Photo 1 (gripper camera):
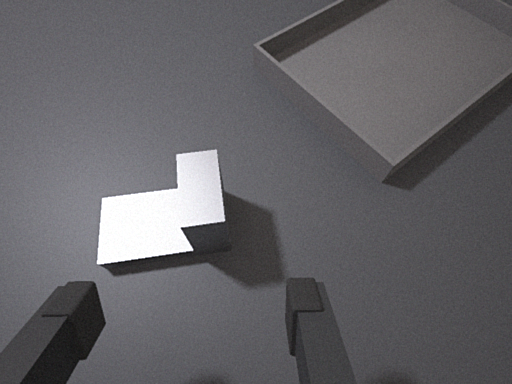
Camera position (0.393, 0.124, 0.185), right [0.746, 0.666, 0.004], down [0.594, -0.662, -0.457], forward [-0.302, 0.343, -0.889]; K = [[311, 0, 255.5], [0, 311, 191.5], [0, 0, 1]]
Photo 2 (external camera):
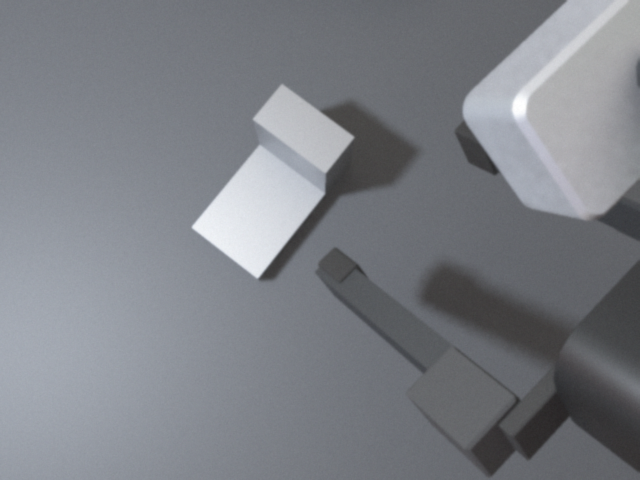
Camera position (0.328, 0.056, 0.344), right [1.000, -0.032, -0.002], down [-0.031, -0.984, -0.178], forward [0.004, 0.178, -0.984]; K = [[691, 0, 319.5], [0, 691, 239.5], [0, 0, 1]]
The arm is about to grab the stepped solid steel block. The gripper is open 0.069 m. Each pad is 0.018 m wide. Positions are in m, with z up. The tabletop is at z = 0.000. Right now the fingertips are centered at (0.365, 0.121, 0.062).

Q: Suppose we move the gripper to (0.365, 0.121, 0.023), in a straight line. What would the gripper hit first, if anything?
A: Nothing

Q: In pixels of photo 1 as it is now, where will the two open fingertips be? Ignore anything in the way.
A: (136, 314) and (278, 311)
